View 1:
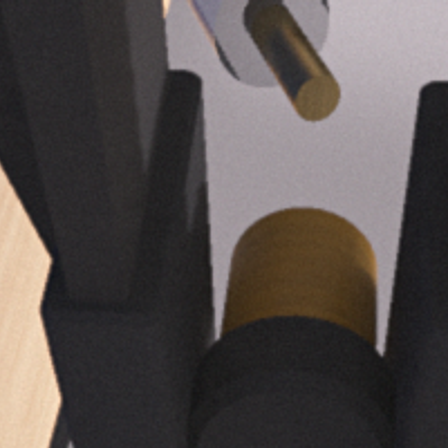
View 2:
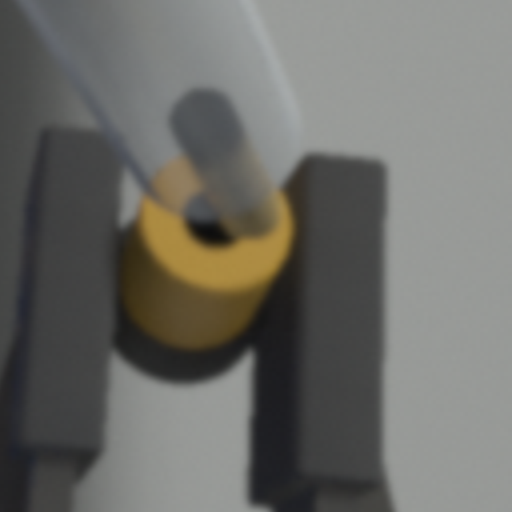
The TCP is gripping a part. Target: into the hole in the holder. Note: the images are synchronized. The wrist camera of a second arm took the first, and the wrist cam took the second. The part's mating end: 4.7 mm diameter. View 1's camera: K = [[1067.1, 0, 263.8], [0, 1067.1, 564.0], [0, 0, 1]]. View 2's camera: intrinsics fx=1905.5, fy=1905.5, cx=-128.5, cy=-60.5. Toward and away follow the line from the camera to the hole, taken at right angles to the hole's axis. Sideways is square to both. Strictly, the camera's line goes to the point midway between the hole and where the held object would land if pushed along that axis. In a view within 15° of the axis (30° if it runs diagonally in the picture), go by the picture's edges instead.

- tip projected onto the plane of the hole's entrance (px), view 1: [310, 206]
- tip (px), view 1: [318, 99]
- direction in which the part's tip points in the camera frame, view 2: [0.36, 0.48, 0.80]
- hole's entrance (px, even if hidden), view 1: [303, 269]
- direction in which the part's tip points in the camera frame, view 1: [0.29, 0.75, -0.59]
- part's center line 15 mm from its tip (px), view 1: [271, 27]
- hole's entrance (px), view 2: [214, 219]
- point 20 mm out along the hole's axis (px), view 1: [312, 150]
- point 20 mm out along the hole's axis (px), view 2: [254, 127]
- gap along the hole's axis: 18 mm
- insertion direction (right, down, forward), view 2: [0.00, 0.48, 0.87]
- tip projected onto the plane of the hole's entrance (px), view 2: [216, 289]
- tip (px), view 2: [252, 212]
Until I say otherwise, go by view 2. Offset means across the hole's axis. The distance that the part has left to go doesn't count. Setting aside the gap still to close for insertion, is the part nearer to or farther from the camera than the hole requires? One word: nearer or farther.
nearer
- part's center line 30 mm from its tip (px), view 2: [160, 40]
